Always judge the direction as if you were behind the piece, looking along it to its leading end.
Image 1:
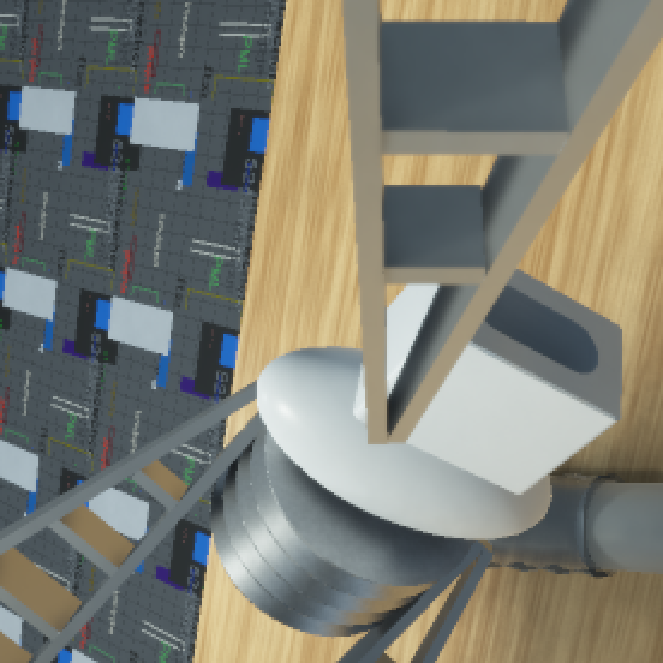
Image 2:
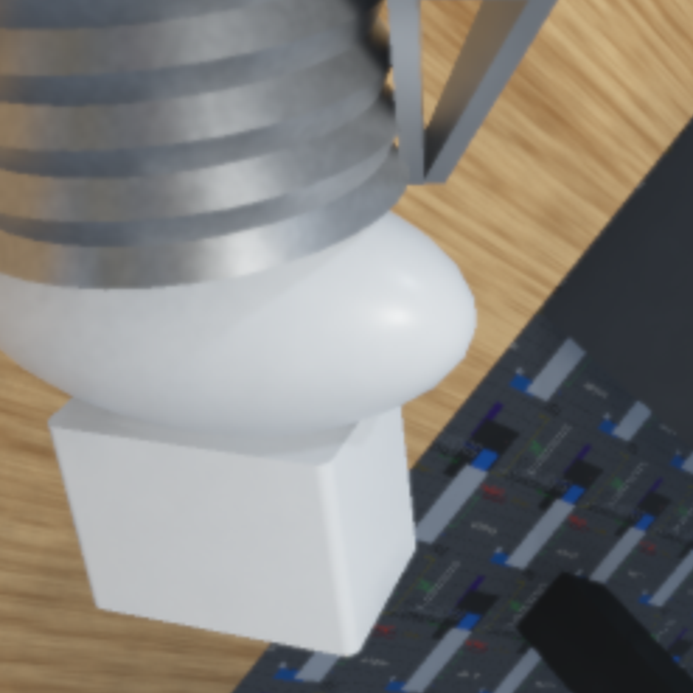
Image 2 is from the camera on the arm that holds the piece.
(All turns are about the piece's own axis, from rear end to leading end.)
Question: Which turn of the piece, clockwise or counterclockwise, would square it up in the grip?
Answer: counterclockwise

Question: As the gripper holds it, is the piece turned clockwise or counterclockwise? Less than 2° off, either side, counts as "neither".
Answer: clockwise
